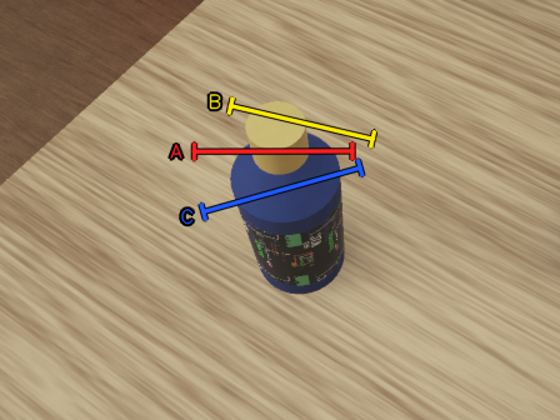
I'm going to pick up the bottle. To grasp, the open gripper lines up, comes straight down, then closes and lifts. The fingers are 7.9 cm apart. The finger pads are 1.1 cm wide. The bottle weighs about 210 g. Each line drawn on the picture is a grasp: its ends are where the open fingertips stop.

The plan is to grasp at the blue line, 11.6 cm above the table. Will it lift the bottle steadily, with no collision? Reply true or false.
false
